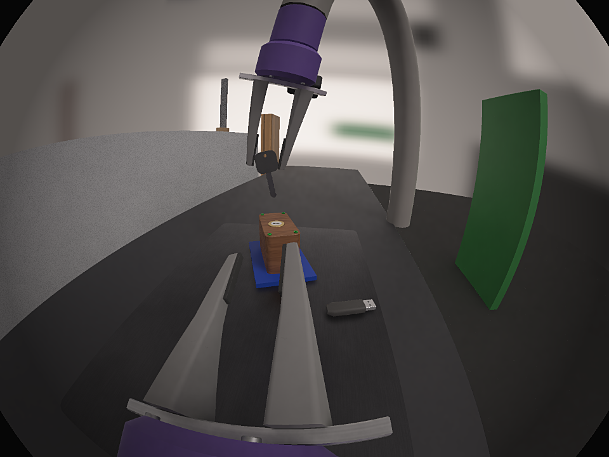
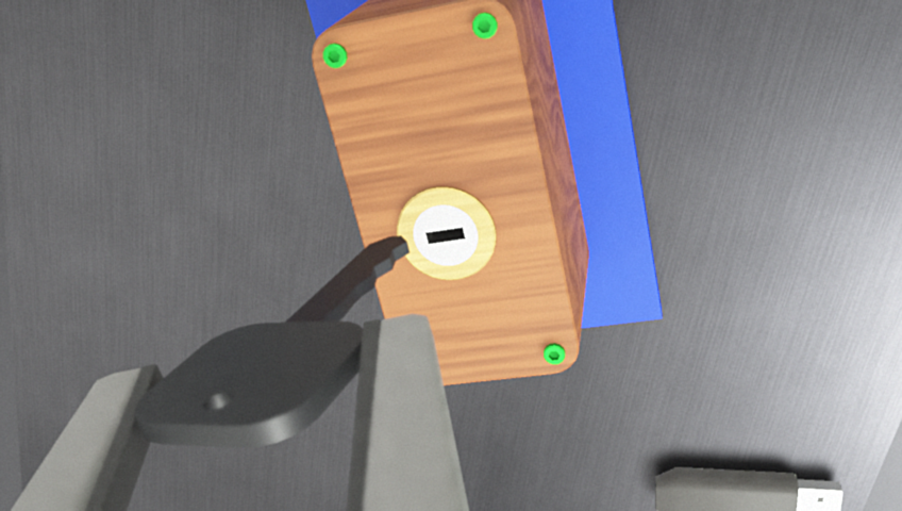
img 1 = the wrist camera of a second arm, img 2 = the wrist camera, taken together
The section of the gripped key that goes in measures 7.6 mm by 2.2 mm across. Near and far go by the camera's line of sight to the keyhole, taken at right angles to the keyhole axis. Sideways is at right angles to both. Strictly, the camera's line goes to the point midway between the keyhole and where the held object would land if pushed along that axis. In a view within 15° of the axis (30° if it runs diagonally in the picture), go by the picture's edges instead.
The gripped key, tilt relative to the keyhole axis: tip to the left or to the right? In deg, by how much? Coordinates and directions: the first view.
right, 12°
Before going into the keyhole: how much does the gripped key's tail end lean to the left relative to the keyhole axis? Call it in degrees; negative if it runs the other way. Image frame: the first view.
+12
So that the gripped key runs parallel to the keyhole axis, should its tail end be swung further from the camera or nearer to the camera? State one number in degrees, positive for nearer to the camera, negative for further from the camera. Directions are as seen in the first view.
-1
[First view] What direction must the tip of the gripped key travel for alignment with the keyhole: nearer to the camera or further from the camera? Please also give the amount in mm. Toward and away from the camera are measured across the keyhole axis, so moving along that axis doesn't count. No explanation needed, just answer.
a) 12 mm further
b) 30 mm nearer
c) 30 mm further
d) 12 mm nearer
d
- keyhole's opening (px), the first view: (276, 223)
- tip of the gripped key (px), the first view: (274, 197)
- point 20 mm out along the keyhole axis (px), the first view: (276, 208)
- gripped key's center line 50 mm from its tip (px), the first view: (265, 159)
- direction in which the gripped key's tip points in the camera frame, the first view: [0.17, 0.90, 0.41]
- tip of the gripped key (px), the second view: (397, 241)
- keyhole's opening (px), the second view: (445, 235)
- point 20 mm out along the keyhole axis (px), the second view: (426, 276)
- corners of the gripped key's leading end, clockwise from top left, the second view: (389, 236), (401, 235), (404, 246), (392, 247)
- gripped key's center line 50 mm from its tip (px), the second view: (240, 393)
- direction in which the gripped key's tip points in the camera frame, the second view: [0.37, -0.42, 0.83]
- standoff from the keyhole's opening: 31 mm
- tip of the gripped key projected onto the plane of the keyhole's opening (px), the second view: (430, 181)
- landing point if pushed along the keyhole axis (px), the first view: (274, 220)
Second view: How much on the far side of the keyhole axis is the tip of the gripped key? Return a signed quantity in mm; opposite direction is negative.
-10
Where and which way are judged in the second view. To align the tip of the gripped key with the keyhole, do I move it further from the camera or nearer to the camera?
further
